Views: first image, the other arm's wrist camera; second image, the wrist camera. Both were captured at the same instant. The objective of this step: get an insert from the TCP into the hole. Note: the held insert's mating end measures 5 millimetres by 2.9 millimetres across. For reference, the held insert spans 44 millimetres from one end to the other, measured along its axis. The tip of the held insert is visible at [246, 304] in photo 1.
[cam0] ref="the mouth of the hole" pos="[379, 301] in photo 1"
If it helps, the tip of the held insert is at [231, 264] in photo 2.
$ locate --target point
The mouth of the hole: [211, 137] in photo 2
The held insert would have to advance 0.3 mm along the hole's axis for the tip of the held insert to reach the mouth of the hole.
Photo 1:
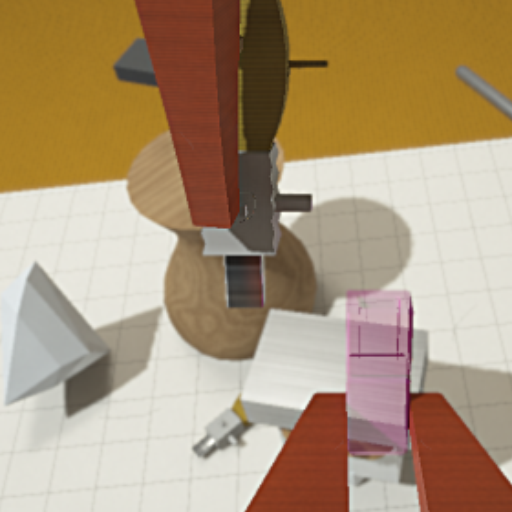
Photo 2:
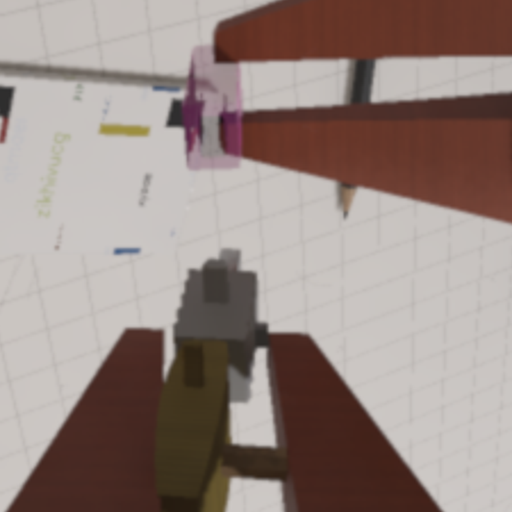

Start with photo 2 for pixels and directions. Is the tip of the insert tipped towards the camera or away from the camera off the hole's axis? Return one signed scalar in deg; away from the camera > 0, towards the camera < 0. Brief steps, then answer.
Tip at [231, 264]
30 mm back along its center line: [200, 422]
If it were straight, that would be at [225, 420]
The difference has a component of 4.6 px away from the camera
At about 7.82 px/mm, that's 4.6 / 7.82 = 0.6 mm
Its back end leans asin(0.6 / 30) = 1° that way, so its tip points towards the camera
Answer: -1
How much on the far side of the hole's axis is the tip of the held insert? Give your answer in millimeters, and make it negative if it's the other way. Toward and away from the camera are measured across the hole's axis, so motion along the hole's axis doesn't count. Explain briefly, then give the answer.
Photo 2: tip at [231, 264], hole at [211, 137]
Photo 1: tip at [246, 304], hole at [379, 301]
Let g be the gap along the axis, d the offset away from photo 2's camera, and s the offset to the right in photo 2
s ≈ 3.5 mm
In photo 2 it looks 16.3 mm out along the axis: 0.41 g + 0.91 d - 0.03 s = 16.3
In photo 1 it looks -0.9 mm out along the axis: 0.88 g + 0.02 d - 0.47 s = -0.9
Solving: g = 0.4 mm, d = 17.8 mm
Answer: 17.8
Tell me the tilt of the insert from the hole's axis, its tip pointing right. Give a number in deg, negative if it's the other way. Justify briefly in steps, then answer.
Tip at [231, 264]
30 mm back along its center line: [200, 422]
If it were straight, that would be at [225, 420]
The difference has a component of 24.6 px left
At about 9.8 px/mm, that's 24.6 / 9.8 = 2.5 mm
Its back end leans asin(2.5 / 30) = 5° that way, so its tip points right
Answer: 5
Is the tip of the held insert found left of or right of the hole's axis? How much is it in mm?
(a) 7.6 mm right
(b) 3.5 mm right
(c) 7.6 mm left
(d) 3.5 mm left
b
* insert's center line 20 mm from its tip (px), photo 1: [239, 160]
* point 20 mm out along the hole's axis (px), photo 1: [382, 162]
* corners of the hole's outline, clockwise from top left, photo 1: [359, 295], [398, 295], [400, 307], [359, 307]
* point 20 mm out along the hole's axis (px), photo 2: [204, 215]
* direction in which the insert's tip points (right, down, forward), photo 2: [0.16, -0.39, 0.91]
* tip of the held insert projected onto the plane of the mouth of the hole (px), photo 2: [231, 263]
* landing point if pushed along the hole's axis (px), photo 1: [246, 306]
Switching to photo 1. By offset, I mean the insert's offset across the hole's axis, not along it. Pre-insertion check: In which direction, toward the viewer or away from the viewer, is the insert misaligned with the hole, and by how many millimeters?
Toward the viewer, 0.8 mm
